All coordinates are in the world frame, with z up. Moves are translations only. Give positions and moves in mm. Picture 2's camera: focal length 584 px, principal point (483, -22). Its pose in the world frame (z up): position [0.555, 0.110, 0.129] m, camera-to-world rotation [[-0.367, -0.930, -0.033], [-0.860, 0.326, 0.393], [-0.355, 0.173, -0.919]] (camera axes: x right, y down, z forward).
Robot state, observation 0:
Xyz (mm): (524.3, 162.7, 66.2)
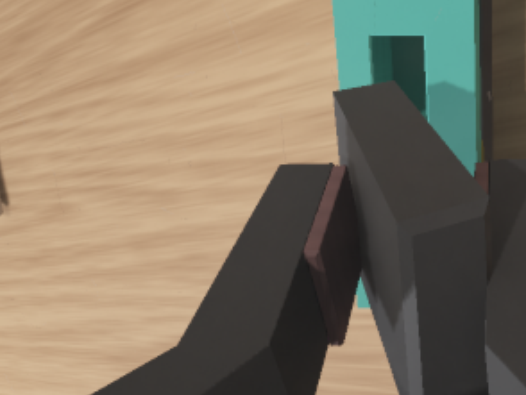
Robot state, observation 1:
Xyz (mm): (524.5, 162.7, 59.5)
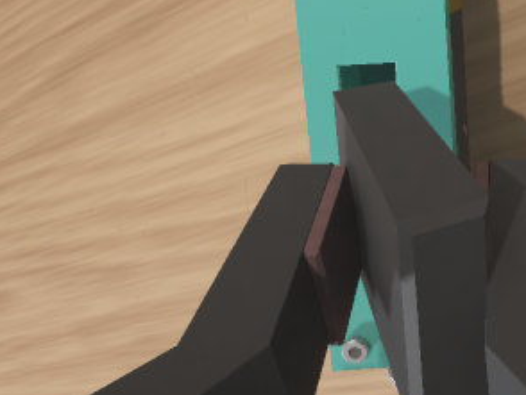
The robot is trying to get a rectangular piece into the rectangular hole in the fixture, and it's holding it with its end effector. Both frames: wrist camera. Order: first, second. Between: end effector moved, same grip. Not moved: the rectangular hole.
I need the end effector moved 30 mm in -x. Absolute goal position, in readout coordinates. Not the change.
(494.5, 162.7, 59.5)

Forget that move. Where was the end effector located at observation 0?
(524.3, 162.7, 66.2)

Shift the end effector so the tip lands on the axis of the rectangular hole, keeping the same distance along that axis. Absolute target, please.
(524.2, 164.0, 60.0)
